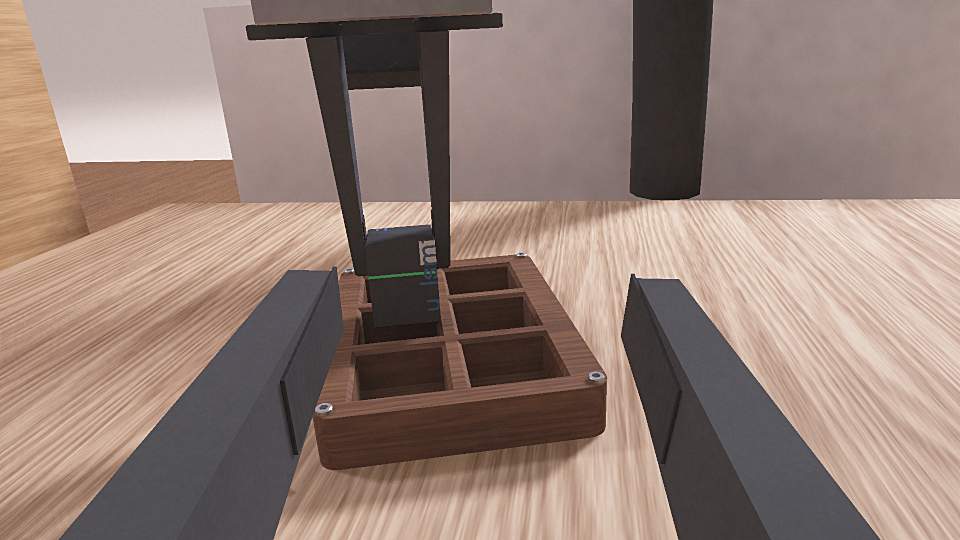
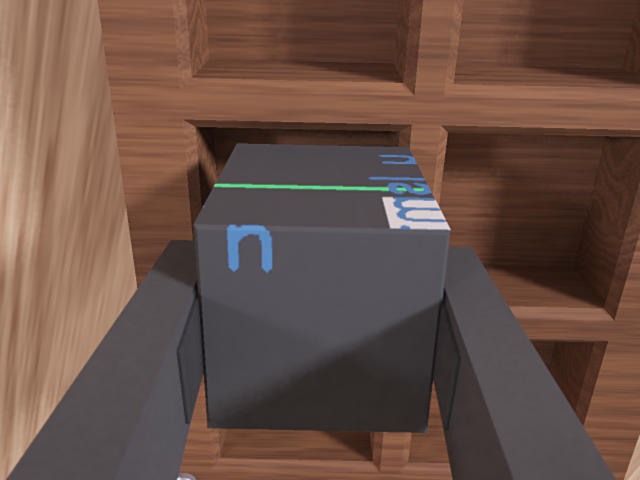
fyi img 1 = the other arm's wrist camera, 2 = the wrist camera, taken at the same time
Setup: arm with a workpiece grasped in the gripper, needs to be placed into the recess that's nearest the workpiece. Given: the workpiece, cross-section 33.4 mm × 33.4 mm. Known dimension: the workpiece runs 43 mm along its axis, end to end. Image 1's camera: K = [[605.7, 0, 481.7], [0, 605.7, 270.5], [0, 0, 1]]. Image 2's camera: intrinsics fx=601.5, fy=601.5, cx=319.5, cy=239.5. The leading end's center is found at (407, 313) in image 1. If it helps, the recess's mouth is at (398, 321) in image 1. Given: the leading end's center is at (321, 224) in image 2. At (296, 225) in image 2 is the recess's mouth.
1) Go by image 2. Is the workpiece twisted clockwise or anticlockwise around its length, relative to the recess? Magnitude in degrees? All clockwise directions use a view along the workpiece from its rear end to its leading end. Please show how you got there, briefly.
Across its leading end, its midline runs from (242, 222) to (399, 225)
Matched to the recess, that would run from (242, 222) to (399, 225)
So it's rolled about 0°
Answer: 0°

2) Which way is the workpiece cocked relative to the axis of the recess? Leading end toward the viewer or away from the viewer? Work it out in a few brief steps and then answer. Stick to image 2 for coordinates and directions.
Leading end at (321, 224)
30 mm back along its center line: (320, 293)
If it were straight, that would be at (319, 304)
The difference has a component of 10.3 px toward the viewer
At about 5.25 px/mm, that's 10.3 / 5.25 = 2.0 mm
Its rear end leans asin(2.0 / 30) = 4° that way, so its leading end points away from the viewer
Answer: away

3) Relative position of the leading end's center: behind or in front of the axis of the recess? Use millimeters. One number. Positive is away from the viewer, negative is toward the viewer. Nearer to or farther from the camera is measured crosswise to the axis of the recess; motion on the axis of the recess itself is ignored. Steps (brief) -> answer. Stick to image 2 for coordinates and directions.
Image 2: leading end at (321, 224), recess at (296, 225)
Image 1: leading end at (407, 313), recess at (398, 321)
Let g be the gap along the axis, d the offset away from image 2's camera, and s the offset to the right in image 2
s ≈ 5.0 mm
In image 2 it looks -0.8 mm out along the axis: 0.44 g + 0.9 d - 0.04 s = -0.8
In image 1 it looks 3.5 mm out along the axis: 0.91 g - 0.42 d - 0.03 s = 3.5
Solving: g = 3.0 mm, d = -2.1 mm
Answer: -2.1

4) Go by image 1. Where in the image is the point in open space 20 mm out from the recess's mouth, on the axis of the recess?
(394, 286)

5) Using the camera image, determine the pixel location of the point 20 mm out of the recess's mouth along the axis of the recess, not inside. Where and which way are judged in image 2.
(291, 272)

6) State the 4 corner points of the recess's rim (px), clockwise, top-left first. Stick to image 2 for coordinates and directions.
(193, 129), (400, 134), (386, 308), (207, 304)

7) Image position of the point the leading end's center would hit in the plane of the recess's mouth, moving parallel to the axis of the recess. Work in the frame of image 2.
(321, 217)

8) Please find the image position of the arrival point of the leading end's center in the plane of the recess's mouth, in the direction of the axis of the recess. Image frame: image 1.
(407, 318)

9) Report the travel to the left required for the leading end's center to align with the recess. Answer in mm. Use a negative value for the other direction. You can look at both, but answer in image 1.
5.2

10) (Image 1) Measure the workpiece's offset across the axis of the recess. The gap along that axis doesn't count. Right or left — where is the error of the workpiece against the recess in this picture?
Right

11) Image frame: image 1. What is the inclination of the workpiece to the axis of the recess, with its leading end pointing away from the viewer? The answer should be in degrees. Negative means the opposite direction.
-4

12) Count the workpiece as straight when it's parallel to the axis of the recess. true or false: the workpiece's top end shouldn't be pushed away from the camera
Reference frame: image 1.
true
